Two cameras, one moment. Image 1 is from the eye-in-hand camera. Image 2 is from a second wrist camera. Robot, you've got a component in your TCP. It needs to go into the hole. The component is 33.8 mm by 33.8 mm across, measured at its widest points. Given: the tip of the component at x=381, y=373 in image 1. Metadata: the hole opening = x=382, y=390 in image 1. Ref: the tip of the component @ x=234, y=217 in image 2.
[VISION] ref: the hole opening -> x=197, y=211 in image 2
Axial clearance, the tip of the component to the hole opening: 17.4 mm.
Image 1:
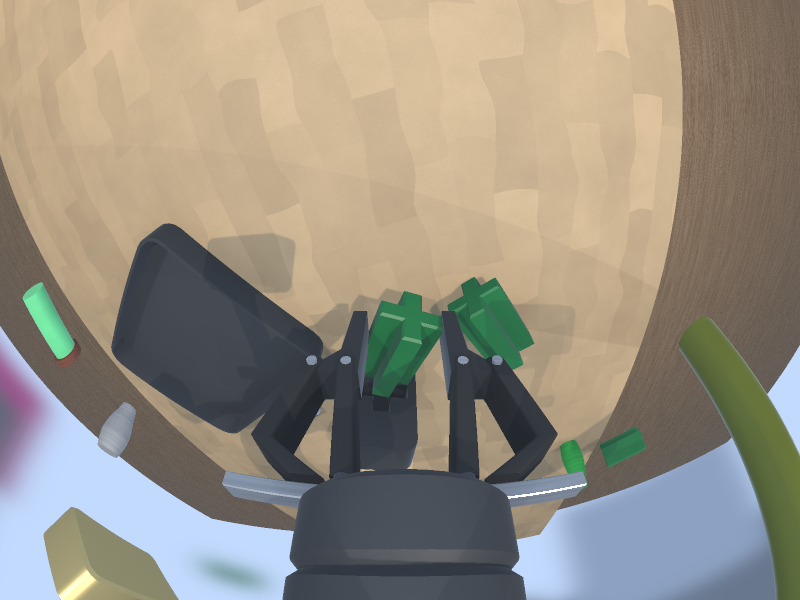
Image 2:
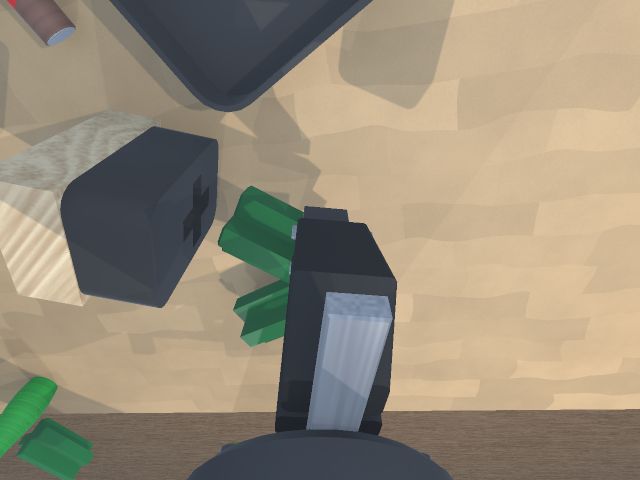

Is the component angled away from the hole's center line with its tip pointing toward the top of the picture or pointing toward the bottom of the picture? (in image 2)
up
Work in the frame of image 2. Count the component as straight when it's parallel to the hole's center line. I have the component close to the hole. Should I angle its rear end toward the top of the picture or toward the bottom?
Top
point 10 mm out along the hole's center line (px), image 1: x=382, y=380
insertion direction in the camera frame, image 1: [-0.10, 0.79, 0.61]
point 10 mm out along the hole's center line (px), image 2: x=218, y=216
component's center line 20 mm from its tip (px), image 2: x=272, y=237
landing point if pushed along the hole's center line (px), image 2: x=197, y=210
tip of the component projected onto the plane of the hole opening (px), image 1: x=380, y=390
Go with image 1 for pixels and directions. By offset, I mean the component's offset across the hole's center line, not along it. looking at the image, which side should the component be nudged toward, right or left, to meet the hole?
right
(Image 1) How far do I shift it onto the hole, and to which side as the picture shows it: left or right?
1 mm to the right
